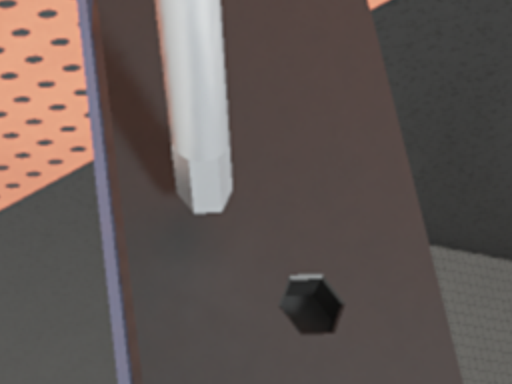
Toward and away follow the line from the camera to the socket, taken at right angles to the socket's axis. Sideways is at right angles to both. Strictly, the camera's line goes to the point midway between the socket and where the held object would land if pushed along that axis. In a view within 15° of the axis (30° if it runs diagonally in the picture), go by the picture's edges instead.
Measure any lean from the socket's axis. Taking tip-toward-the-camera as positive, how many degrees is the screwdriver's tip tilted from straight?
7 degrees

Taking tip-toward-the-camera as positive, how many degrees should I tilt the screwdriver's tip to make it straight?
-7 degrees

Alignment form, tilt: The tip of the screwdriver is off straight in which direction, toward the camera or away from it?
The tip is off straight by 7° toward the camera.

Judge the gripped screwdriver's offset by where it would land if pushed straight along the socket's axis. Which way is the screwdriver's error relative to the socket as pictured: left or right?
Left

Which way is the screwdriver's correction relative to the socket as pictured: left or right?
Right

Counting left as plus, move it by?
-12.8 mm

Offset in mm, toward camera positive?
-3.5 mm

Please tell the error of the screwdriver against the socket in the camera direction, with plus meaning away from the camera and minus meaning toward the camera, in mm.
+3.5 mm

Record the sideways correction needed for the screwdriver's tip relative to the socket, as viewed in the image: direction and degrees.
Left, 11°

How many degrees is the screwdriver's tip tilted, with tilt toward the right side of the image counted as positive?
11°

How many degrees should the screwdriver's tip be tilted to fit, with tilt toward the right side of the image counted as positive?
-11°
